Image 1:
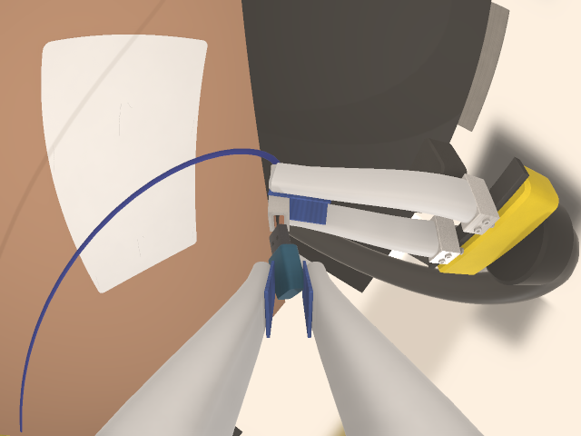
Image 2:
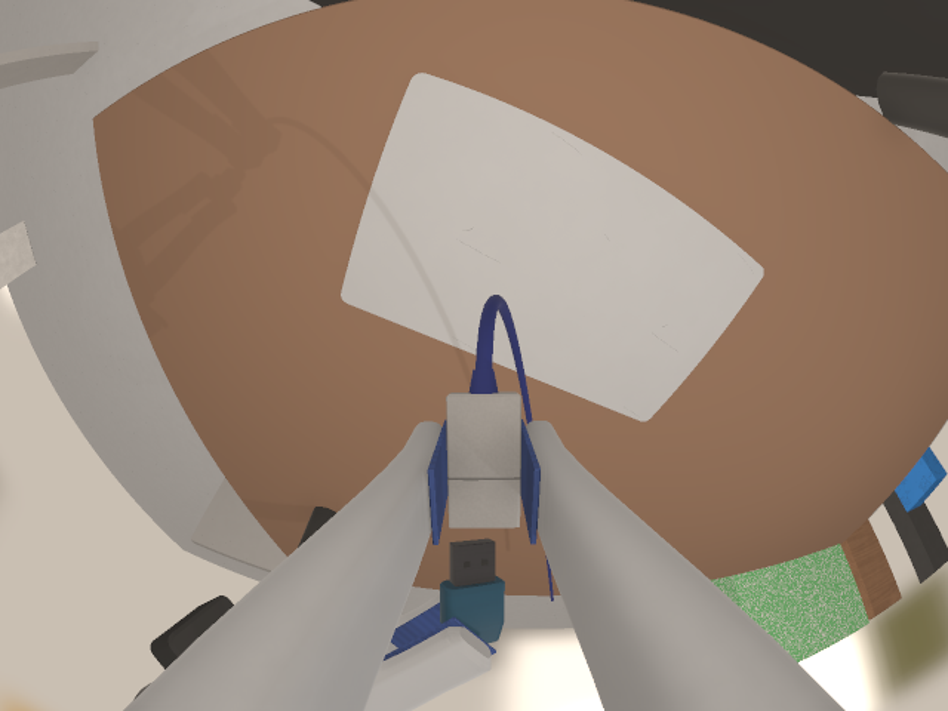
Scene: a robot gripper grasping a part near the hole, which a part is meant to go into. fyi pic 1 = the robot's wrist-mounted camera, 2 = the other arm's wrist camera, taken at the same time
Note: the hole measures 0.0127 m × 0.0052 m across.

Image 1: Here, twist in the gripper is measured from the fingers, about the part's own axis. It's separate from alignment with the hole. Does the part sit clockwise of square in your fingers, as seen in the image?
Yes

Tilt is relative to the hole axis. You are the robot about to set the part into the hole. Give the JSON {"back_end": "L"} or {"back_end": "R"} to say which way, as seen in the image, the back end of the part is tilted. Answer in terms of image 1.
{"back_end": "R"}

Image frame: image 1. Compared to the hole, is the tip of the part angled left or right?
Left.

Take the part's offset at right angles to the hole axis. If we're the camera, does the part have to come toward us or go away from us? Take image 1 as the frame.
away from us

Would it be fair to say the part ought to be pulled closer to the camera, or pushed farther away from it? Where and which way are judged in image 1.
pushed

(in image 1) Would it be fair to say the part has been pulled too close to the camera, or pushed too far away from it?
pulled

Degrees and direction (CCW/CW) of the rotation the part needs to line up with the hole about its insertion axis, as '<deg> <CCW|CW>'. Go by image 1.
26 CCW

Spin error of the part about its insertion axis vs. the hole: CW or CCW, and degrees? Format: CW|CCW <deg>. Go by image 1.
CW 26
